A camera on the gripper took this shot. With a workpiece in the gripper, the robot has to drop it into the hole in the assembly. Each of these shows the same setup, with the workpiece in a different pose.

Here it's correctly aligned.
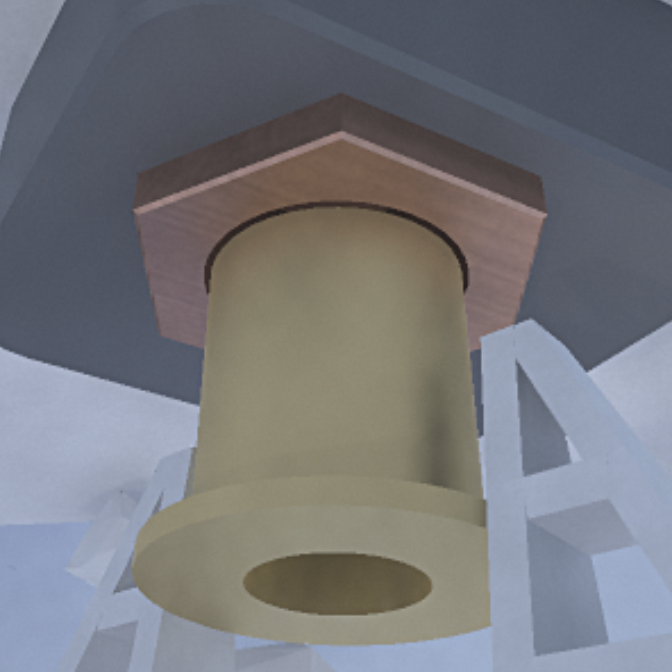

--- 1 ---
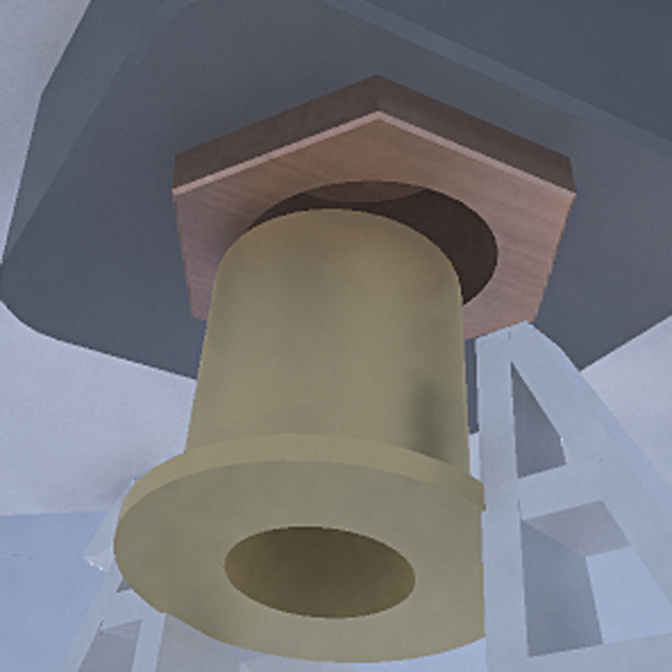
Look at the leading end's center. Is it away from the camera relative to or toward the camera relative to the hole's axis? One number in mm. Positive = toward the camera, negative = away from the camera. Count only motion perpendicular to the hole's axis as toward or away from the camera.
-1.3
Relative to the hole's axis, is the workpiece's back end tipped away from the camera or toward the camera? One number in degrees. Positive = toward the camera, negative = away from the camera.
8
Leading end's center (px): (336, 297)
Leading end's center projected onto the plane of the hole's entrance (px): (336, 271)

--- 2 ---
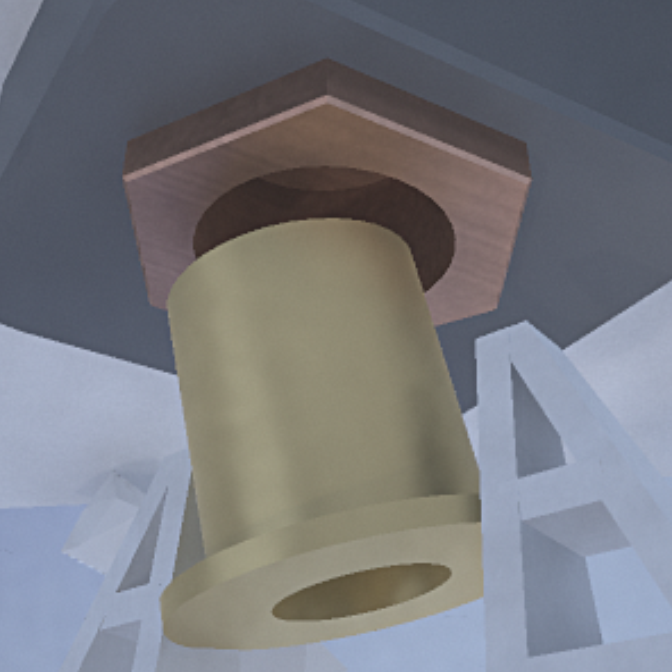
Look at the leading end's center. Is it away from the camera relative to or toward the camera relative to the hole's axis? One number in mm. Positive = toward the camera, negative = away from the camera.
-1.3
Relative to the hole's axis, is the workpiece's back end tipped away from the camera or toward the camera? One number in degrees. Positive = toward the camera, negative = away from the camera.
-4
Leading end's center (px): (291, 289)
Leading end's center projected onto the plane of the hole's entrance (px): (291, 258)

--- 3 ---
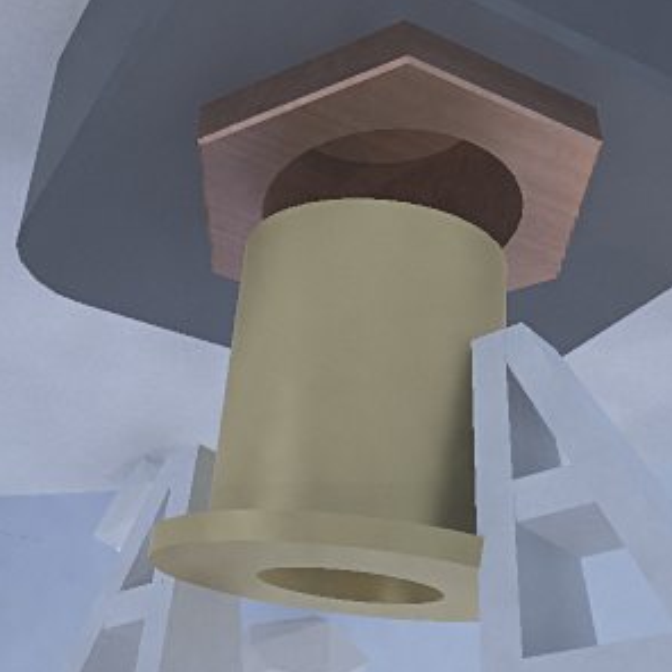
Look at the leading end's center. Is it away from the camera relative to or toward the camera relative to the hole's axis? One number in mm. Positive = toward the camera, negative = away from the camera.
2.0
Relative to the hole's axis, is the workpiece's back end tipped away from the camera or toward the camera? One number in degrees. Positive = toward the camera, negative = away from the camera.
-9
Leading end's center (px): (373, 262)
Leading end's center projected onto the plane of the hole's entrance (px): (371, 204)

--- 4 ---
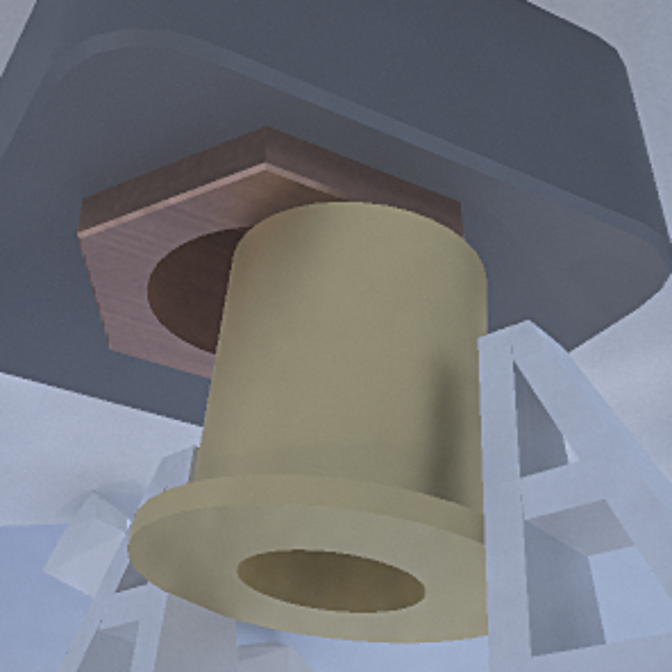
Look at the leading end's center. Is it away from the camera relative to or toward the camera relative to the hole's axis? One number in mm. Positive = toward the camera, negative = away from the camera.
6.8
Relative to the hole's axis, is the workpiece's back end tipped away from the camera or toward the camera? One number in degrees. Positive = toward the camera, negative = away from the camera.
-1
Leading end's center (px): (357, 278)
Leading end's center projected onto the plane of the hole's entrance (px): (357, 262)

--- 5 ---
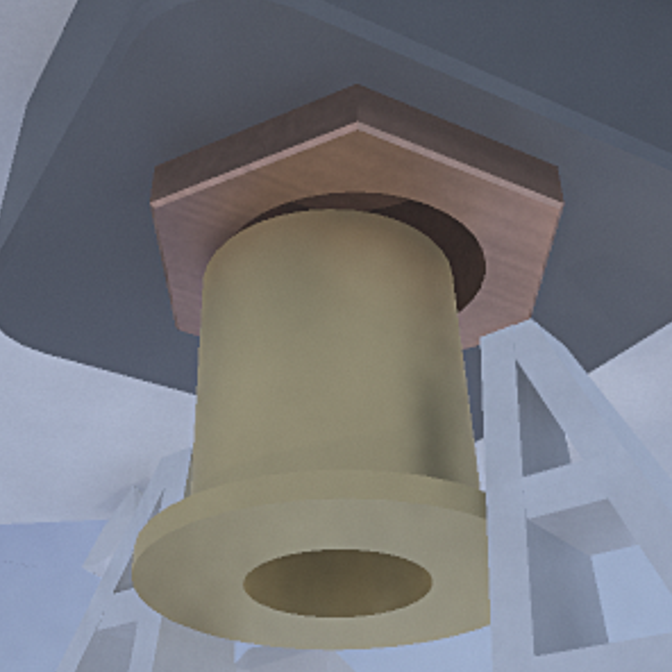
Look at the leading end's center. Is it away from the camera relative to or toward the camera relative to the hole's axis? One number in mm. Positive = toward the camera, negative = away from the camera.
-0.9
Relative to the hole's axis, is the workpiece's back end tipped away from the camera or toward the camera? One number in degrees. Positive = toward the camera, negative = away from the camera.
1
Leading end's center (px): (327, 288)
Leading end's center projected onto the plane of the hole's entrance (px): (326, 280)

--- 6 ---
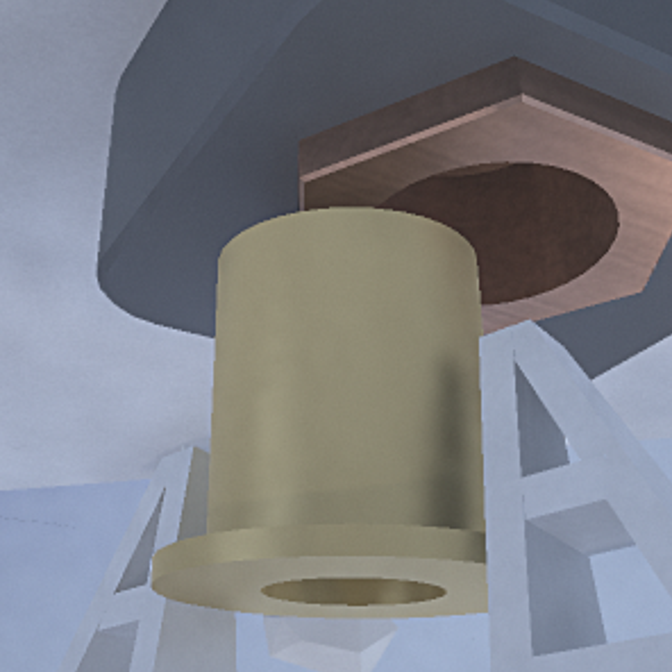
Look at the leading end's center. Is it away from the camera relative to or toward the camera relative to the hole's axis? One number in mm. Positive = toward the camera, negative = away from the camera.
5.1
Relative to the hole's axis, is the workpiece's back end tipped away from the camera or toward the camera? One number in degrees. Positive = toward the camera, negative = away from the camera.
-7
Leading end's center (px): (346, 268)
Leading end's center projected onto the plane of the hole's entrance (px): (343, 225)

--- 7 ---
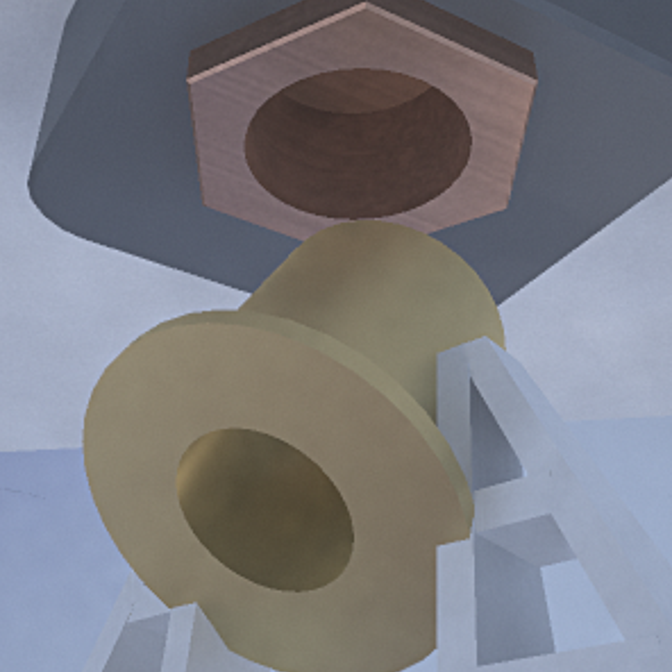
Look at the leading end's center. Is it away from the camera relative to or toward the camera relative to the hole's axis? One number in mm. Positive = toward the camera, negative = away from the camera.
-1.1
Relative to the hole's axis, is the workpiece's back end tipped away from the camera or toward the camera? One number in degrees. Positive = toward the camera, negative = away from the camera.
28
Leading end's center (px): (384, 331)
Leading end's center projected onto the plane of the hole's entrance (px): (377, 156)
